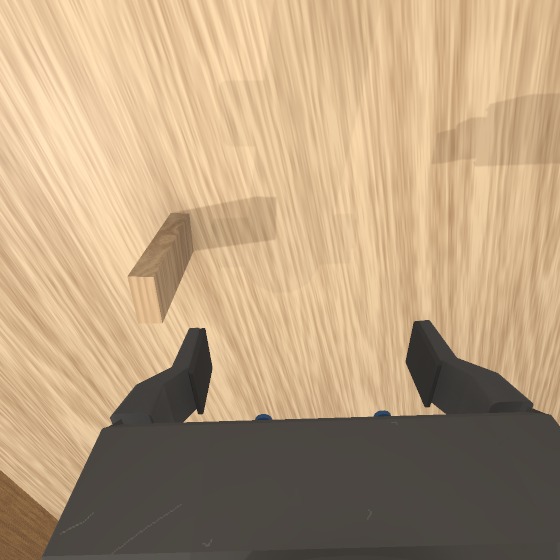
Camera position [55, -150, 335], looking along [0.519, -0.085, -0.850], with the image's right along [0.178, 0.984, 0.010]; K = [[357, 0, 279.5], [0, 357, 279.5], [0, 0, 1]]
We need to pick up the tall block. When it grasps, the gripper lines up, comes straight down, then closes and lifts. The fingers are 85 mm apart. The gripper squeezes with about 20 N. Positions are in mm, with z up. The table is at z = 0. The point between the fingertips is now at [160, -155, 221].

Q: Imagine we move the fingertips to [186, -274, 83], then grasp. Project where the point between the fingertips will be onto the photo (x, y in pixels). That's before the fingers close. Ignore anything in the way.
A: [156, 274]

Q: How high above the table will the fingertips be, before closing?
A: 83 mm

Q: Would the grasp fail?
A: No.

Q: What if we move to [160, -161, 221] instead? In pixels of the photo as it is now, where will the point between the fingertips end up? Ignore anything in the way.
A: [296, 346]

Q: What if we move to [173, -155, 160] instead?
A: [303, 291]

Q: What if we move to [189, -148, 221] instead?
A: [332, 389]

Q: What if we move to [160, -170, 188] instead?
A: [274, 305]

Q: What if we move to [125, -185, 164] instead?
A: [234, 228]

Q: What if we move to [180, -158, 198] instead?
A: [305, 344]

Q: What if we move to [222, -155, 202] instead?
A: [321, 405]

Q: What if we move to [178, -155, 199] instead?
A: [310, 343]
